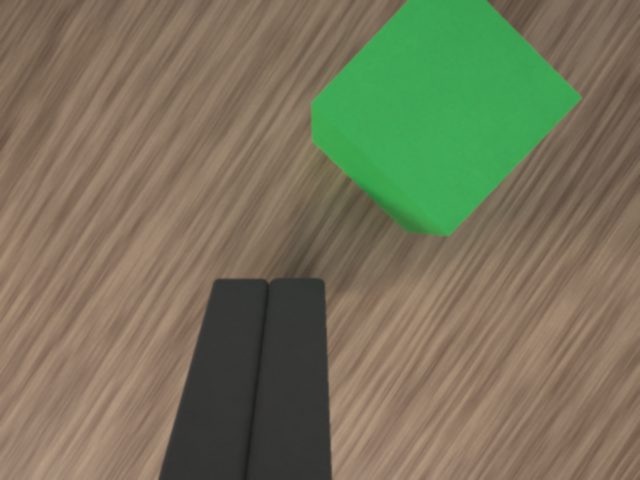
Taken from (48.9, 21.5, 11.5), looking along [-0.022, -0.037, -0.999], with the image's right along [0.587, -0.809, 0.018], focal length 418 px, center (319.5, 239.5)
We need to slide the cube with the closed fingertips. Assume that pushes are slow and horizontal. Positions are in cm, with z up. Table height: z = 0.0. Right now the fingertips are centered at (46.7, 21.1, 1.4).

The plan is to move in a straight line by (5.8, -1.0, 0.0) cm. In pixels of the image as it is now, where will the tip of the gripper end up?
(446, 138)

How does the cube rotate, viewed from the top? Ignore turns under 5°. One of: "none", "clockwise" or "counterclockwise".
counterclockwise

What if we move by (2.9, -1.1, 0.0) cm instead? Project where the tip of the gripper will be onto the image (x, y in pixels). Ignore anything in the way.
(378, 236)

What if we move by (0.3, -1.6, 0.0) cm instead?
(332, 335)

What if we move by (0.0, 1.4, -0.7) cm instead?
(229, 270)
